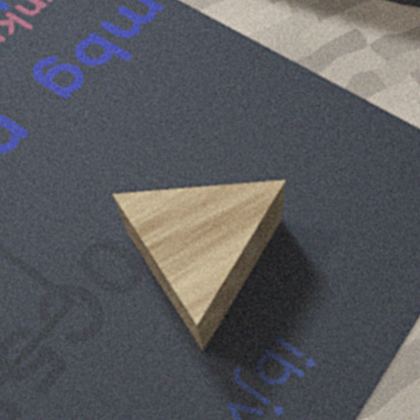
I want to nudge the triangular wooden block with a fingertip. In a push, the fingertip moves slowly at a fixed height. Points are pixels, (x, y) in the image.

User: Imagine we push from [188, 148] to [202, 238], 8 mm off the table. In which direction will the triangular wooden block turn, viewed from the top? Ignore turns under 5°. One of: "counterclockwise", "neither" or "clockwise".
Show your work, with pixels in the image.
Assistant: In the image, it goes mostly down.
The center of mass is at [201, 248]. Projected to the push's height, it's at [202, 254].
The push's line passes through the center of mass.
Pushing down, through the center of mass, slides it with almost no turn.
Answer: neither
